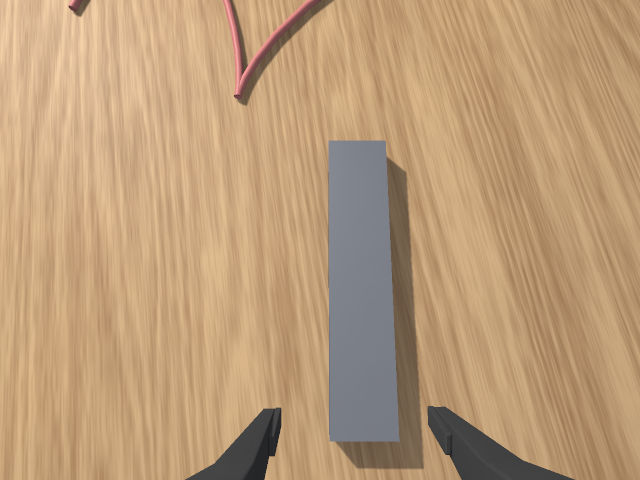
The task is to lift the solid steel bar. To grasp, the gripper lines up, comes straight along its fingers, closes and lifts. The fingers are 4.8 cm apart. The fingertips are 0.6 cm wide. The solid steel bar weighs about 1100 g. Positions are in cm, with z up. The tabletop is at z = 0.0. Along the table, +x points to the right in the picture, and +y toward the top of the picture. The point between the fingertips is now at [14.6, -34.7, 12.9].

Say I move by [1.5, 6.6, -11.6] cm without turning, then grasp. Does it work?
Yes

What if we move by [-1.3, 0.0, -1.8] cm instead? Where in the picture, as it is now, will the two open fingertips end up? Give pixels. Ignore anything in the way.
[252, 407] and [379, 406]

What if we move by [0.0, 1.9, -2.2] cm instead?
[288, 354] and [409, 352]
